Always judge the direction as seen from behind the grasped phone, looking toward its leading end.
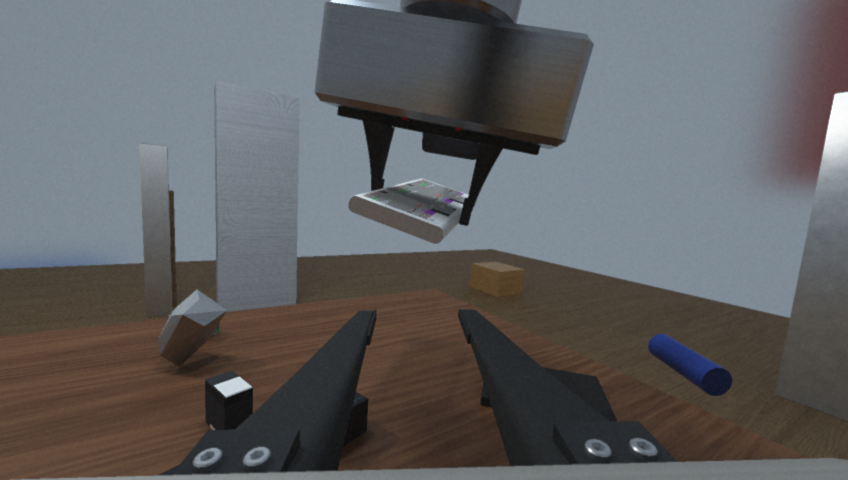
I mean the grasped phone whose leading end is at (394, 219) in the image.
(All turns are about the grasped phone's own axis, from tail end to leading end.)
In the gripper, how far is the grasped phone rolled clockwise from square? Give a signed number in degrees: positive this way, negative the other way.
-6
